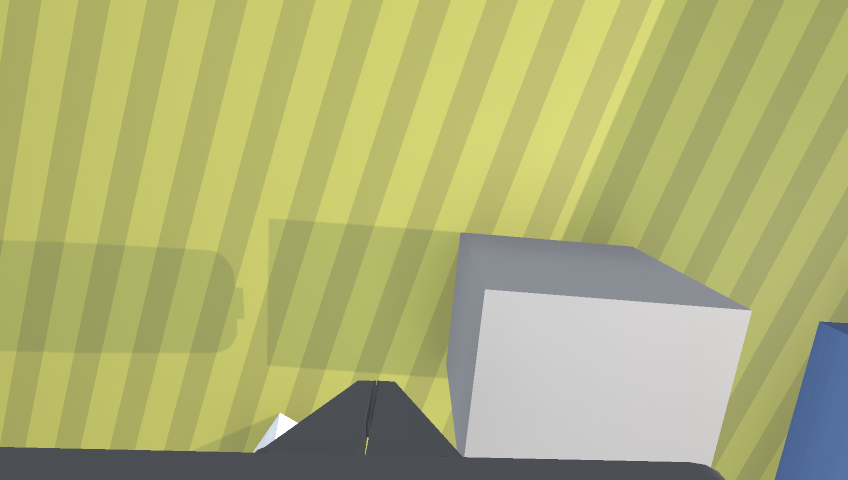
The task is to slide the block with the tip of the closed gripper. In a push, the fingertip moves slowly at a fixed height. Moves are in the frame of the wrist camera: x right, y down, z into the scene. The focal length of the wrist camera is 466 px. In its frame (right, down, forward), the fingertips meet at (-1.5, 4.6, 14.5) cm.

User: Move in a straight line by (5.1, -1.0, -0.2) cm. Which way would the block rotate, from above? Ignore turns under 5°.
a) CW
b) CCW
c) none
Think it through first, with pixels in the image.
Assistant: The push goes from (376, 387) to (541, 356).
In the image, it goes mostly right.
The center of mass is at (561, 343). Projected to the push's height, it's at (591, 387).
The push's line passes above the center of mass.
Pushing right, above the center of mass, turns it clockwise.
Answer: a

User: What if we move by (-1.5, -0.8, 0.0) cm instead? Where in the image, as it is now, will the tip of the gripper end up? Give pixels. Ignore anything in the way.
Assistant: (329, 361)

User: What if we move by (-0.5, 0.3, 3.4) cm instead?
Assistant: (372, 367)

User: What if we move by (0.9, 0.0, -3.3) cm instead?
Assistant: (399, 430)

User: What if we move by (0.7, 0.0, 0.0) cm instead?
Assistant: (400, 387)

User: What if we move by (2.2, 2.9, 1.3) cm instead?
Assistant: (446, 459)

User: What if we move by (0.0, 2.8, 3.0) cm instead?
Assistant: (384, 436)
